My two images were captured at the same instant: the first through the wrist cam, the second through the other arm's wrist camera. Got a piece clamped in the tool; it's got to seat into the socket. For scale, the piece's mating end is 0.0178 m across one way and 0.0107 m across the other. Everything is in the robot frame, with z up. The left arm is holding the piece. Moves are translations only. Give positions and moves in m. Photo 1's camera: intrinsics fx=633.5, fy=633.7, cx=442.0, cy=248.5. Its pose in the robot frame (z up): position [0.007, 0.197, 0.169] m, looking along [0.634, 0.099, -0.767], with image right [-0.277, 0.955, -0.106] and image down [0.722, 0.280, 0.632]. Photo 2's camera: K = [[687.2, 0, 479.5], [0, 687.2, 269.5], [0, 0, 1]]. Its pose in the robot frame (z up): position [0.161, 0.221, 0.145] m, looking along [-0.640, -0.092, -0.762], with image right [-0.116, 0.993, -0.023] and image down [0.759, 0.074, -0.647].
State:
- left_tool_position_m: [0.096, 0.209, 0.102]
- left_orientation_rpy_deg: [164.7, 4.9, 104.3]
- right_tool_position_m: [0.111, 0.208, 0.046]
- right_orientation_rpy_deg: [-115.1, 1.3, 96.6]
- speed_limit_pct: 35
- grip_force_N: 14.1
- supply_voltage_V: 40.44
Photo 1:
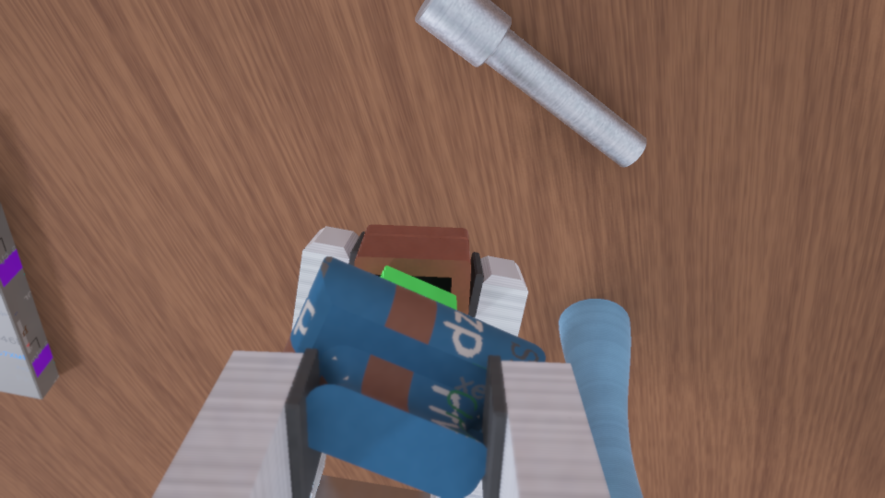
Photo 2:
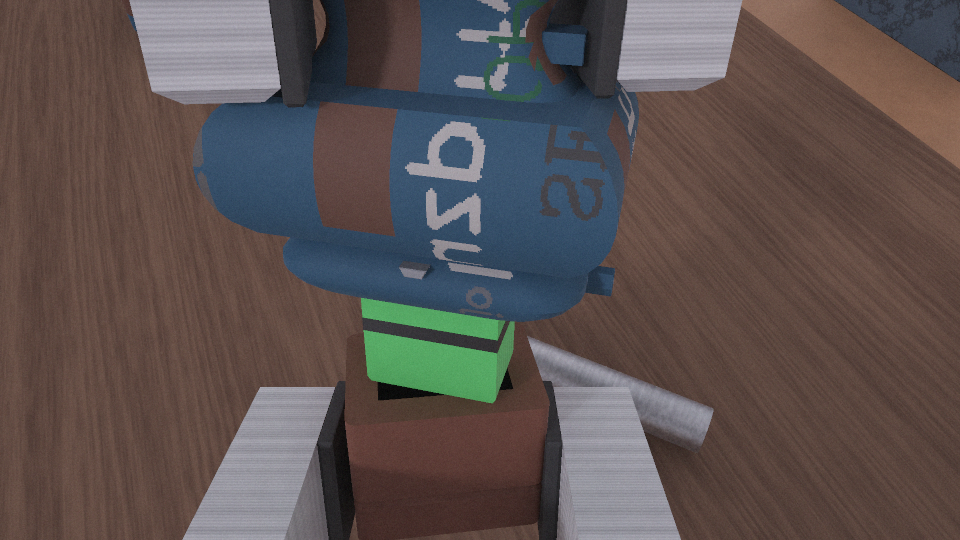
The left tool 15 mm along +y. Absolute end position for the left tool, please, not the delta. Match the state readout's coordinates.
[0.096, 0.224, 0.102]
